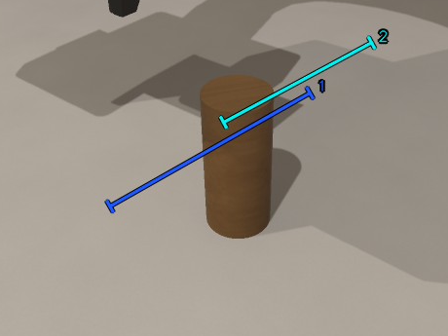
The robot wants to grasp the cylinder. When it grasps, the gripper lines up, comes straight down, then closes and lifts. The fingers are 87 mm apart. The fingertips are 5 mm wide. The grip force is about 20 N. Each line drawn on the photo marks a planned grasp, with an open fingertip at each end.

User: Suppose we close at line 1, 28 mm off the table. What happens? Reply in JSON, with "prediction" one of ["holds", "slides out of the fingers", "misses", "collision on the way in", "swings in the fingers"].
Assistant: {"prediction": "holds"}
